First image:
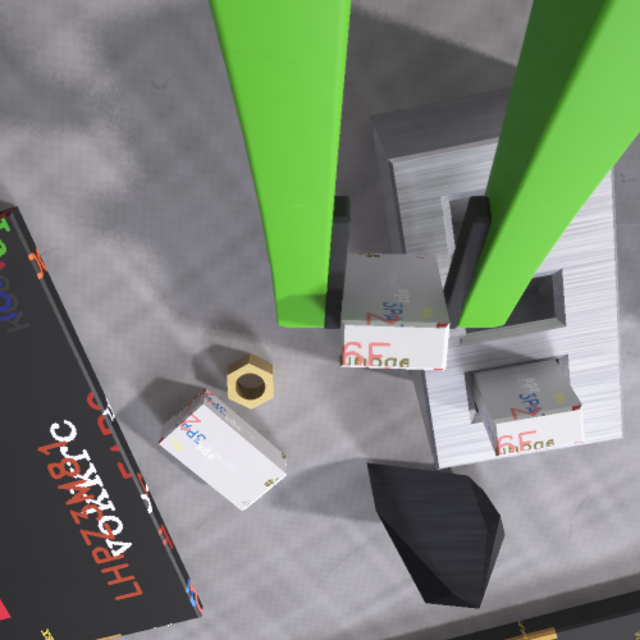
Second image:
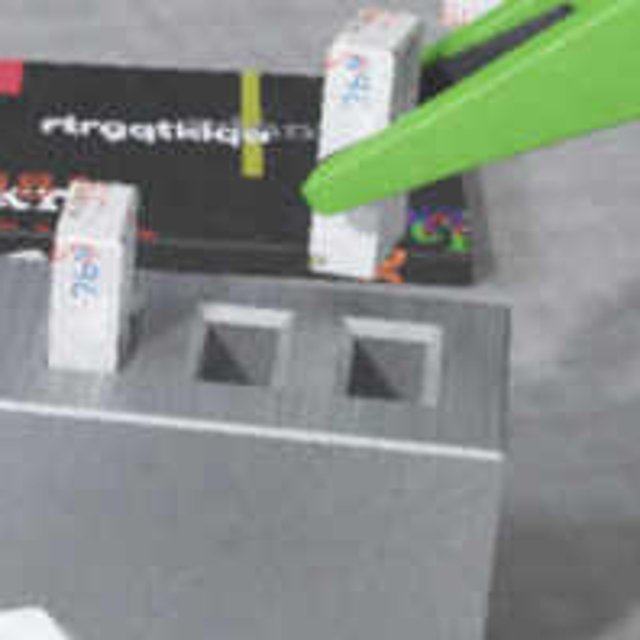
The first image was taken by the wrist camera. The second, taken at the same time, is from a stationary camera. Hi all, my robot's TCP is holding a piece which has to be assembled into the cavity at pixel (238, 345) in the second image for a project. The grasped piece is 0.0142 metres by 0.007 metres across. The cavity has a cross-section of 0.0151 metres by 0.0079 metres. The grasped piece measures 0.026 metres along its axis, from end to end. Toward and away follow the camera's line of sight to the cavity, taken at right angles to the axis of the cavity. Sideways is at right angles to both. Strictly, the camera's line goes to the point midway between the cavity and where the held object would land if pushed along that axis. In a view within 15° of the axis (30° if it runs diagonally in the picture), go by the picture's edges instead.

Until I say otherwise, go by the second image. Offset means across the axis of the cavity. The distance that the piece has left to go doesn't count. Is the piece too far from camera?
Yes
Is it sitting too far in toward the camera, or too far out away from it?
Too far out away from it
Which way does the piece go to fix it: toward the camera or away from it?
Toward the camera, 18.4 mm.
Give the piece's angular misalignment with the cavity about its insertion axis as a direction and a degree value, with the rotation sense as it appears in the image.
clockwise 11 deg
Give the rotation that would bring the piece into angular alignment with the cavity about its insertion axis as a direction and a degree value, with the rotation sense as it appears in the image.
anticlockwise 11 deg
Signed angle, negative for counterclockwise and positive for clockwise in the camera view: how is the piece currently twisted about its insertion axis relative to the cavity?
11°
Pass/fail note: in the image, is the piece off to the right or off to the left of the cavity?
Off to the right
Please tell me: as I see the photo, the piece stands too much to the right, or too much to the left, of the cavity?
Too much to the right
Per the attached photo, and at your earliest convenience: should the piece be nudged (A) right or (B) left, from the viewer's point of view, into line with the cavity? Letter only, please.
B
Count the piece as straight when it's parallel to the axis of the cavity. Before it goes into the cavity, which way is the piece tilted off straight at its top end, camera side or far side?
Far side
